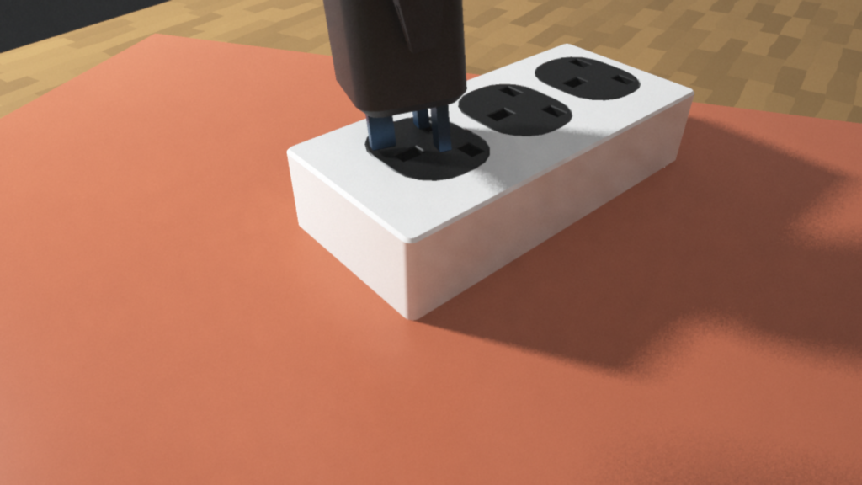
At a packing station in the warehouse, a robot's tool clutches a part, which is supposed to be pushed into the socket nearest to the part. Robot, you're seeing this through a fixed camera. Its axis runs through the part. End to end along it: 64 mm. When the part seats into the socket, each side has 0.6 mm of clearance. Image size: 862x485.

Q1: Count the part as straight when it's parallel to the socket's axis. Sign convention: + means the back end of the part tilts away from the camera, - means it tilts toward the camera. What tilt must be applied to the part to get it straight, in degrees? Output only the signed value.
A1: -7
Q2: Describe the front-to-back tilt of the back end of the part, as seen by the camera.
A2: Leaning away from the camera
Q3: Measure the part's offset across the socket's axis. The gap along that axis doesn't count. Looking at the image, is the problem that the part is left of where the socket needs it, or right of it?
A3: It's left of it.
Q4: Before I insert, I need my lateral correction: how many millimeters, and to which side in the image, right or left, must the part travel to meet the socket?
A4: 7.4 mm, right
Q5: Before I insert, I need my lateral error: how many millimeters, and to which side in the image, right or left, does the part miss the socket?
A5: 7.4 mm, left
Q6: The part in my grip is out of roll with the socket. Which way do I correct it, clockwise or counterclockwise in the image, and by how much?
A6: Counterclockwise, by 22°.
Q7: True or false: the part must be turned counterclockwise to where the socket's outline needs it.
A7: True
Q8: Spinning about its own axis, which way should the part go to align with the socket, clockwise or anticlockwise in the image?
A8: It should go anticlockwise.
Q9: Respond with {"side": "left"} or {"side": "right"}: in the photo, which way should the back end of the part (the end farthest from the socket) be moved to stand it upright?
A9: {"side": "right"}
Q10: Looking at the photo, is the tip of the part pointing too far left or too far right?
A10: It's pointing too far right.
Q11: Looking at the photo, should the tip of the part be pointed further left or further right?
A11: It should be pointed further left.
